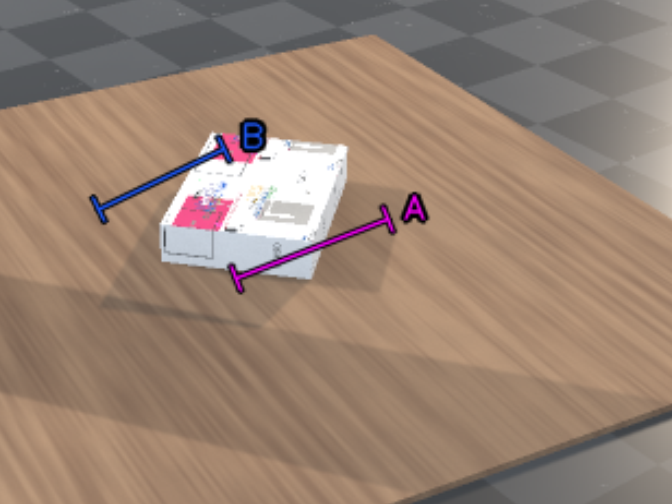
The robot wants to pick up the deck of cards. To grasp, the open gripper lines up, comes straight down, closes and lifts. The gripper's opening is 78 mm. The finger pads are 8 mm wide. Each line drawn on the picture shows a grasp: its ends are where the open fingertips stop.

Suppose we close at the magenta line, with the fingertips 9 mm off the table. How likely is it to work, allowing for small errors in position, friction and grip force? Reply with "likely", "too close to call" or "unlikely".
unlikely
